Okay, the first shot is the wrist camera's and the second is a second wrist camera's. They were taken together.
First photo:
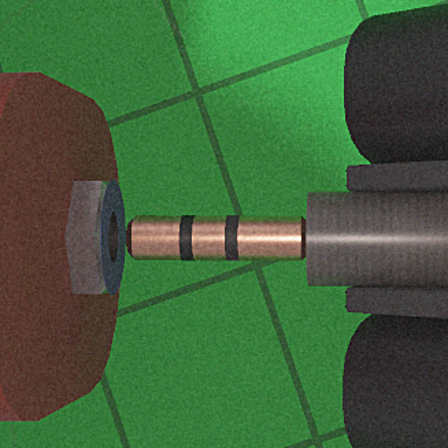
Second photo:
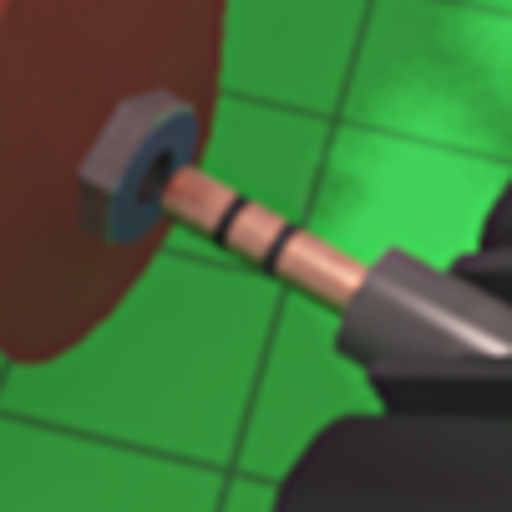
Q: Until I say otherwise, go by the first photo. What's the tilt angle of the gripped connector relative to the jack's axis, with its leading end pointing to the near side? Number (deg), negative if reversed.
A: 0.0

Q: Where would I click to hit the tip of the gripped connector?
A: (129, 237)

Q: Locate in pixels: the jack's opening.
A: (113, 237)

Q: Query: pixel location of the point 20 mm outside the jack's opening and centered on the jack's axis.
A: (370, 238)

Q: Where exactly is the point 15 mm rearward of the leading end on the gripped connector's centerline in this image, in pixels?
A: (321, 238)

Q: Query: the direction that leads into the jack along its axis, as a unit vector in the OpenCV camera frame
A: [-1.00, 0.00, 0.06]

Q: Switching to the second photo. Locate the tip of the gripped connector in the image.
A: (170, 188)

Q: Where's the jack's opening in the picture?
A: (154, 178)

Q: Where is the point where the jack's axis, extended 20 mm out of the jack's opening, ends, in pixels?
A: (436, 337)

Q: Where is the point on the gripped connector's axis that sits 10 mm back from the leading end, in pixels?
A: (309, 266)

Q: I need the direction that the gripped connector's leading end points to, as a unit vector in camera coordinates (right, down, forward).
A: [-0.84, -0.48, 0.23]

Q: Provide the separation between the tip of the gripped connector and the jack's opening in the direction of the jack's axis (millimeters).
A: 1

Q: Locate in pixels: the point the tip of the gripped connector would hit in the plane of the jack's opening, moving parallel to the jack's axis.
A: (154, 178)

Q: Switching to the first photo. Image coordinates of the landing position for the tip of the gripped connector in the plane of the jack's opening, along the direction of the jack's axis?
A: (113, 237)
